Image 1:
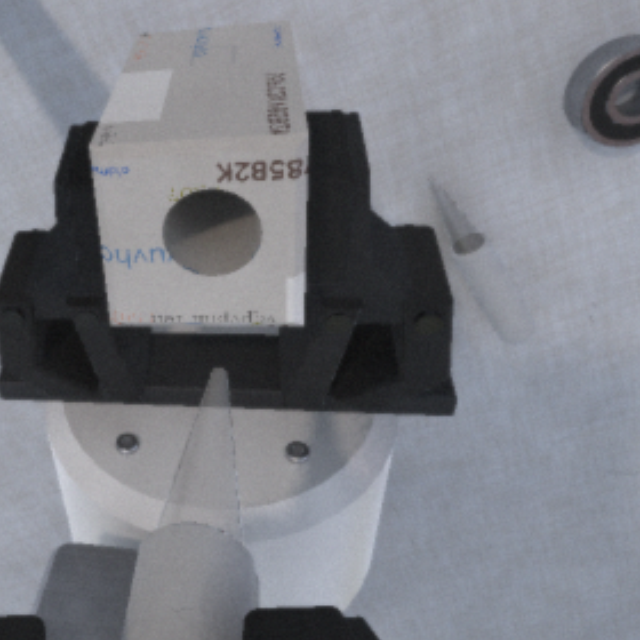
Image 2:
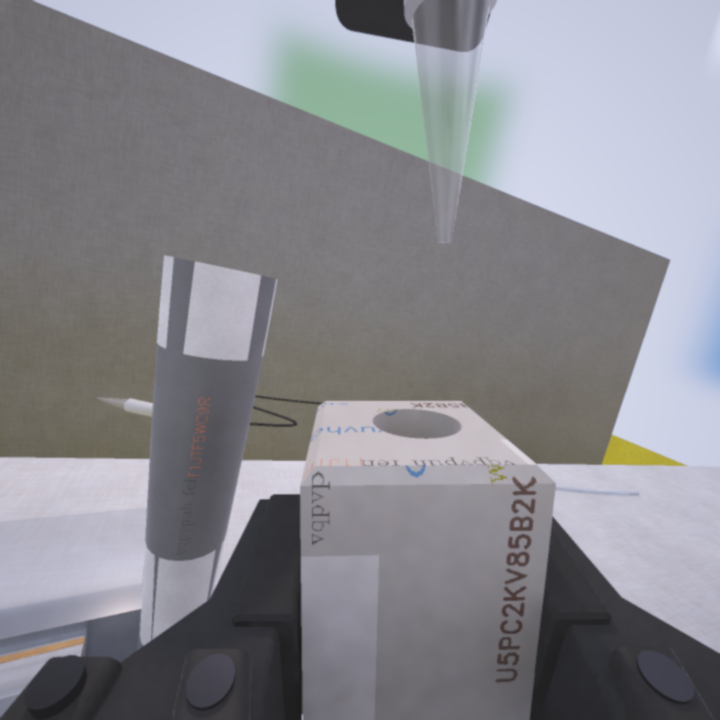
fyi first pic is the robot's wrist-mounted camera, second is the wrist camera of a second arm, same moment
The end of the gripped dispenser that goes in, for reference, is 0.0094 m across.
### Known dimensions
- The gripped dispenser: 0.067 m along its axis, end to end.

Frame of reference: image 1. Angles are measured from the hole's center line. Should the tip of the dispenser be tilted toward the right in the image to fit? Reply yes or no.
no

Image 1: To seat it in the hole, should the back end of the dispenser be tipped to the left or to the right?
right

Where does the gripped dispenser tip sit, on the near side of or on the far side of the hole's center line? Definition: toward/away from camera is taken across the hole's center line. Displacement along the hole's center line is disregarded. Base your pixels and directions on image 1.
far side

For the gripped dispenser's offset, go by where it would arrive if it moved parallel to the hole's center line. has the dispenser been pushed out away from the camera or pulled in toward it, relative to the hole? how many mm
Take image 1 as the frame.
pushed out away from the camera, 4.5 mm

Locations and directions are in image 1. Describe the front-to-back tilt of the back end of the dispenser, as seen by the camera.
Leaning away from the camera

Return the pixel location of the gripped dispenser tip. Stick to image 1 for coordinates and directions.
[219, 373]

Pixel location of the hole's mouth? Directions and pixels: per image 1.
[211, 233]

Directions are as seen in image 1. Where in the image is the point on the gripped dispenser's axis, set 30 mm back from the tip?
[193, 579]

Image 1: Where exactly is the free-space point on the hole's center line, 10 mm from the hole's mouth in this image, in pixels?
[208, 266]

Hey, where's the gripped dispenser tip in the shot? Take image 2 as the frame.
[444, 242]

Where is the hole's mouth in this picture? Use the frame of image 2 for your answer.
[416, 422]

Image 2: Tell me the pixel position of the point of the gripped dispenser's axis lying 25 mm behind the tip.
[449, 35]

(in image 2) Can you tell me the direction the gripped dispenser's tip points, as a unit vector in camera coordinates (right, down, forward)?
[0.03, 0.97, 0.24]

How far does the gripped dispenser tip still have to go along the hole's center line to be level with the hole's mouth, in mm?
28.5 mm

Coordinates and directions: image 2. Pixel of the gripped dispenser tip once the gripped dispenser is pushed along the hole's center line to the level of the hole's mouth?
[434, 432]

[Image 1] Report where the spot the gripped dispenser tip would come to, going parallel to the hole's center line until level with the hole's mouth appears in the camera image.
[225, 261]

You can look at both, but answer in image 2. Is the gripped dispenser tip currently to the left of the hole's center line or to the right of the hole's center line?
right

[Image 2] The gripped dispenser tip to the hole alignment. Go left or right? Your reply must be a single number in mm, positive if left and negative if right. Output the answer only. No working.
3.0
